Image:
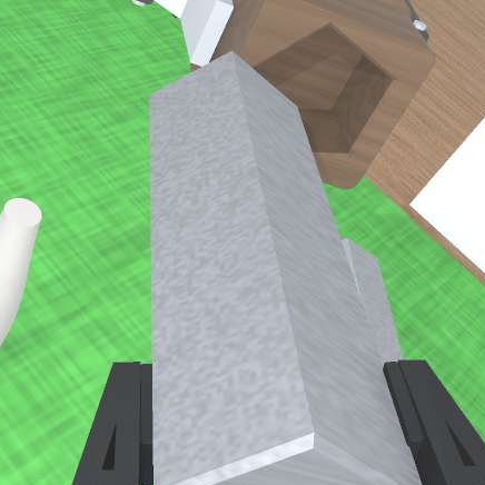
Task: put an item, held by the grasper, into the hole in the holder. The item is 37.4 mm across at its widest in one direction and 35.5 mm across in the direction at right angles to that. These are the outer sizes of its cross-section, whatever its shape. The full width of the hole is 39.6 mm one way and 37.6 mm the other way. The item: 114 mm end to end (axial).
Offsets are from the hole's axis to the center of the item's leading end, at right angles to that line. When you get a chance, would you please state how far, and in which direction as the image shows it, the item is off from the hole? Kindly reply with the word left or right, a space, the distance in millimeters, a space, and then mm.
left 25.2 mm
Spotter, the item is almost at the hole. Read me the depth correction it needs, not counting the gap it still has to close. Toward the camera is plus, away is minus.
-7.9 mm
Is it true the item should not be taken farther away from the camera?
No
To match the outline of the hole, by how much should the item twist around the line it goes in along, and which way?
Anticlockwise, 3°.
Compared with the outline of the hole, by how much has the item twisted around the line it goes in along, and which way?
Clockwise, 3°.
